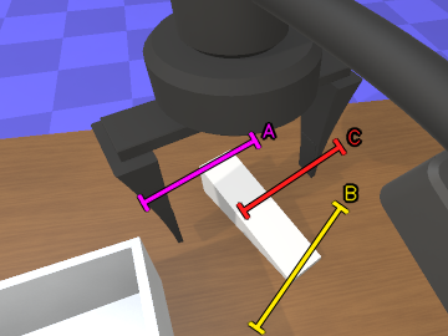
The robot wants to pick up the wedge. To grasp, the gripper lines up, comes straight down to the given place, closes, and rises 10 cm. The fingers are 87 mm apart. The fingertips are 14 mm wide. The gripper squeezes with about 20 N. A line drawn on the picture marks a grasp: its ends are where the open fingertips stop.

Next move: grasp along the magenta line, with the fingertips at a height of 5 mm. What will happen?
The fingers miss it, and close on air.
